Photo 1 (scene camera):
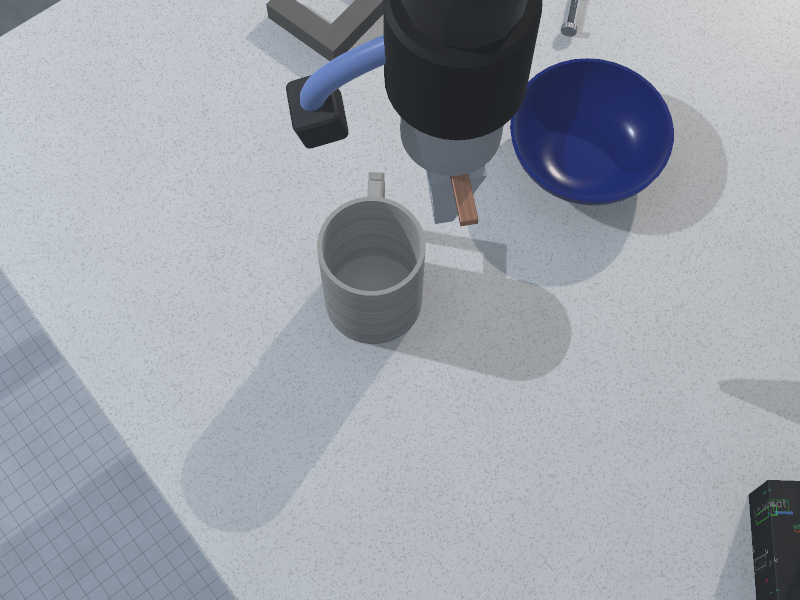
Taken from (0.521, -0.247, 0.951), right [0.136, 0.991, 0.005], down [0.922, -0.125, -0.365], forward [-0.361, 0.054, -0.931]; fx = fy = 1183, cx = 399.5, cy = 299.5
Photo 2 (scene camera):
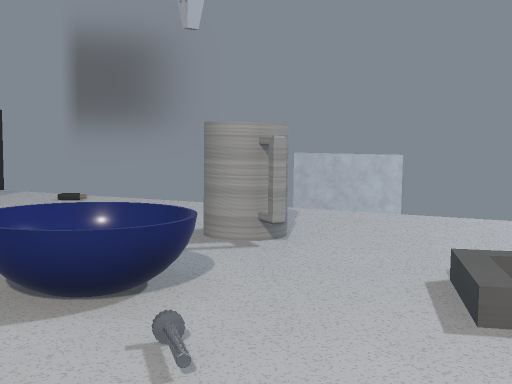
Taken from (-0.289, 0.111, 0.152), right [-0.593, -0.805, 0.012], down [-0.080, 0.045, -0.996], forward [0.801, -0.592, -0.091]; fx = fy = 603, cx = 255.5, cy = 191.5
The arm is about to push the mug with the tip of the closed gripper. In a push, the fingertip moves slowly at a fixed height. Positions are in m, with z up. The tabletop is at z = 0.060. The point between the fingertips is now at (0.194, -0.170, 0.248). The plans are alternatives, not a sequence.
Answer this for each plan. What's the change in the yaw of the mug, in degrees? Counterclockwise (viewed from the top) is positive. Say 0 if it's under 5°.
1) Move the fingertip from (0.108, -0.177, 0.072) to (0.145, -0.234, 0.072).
49
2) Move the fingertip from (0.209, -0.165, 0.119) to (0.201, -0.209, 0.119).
-28
